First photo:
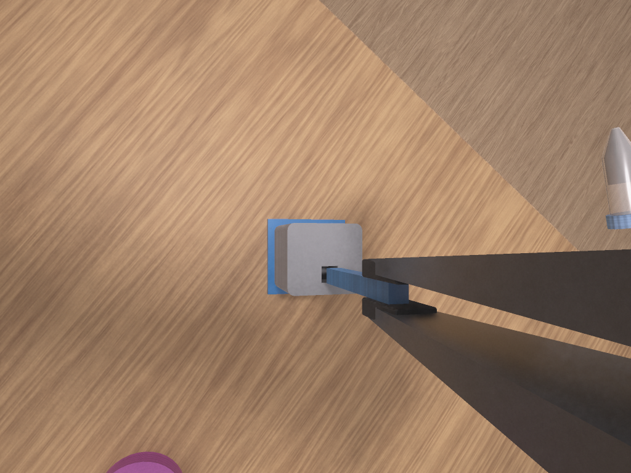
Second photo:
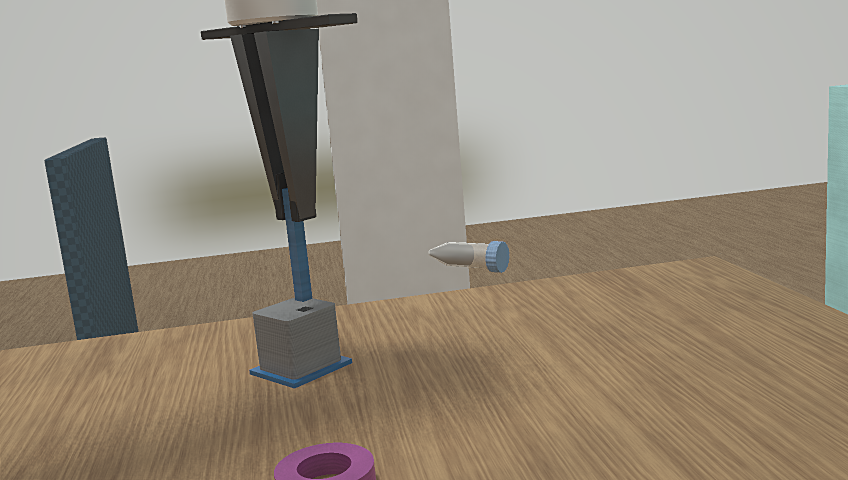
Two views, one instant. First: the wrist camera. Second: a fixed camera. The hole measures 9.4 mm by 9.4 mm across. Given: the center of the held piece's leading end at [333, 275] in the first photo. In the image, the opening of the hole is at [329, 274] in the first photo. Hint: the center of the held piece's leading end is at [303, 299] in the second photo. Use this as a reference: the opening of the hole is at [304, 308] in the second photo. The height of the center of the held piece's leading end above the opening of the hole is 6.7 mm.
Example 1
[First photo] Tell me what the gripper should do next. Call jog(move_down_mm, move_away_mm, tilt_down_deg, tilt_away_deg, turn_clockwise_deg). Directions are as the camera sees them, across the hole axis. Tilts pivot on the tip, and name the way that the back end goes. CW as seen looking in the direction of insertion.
jog(0.0, -0.2, 0, 0, 0)
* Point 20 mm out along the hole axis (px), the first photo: [341, 277]
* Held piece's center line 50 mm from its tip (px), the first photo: [369, 285]
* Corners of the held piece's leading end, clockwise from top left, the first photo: [326, 268], [340, 267], [340, 282], [326, 283]
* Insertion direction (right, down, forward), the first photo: [-0.27, 0.00, 0.96]
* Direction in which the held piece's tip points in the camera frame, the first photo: [-0.27, 0.00, 0.96]
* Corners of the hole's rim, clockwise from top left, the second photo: [295, 309], [305, 306], [314, 308], [303, 311]
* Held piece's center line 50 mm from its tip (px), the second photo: [295, 228]
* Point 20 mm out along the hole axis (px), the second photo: [301, 281]
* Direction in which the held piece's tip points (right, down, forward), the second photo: [0.08, 0.97, 0.22]
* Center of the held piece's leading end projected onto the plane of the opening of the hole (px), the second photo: [305, 308]
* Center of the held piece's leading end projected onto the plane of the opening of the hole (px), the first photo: [330, 274]
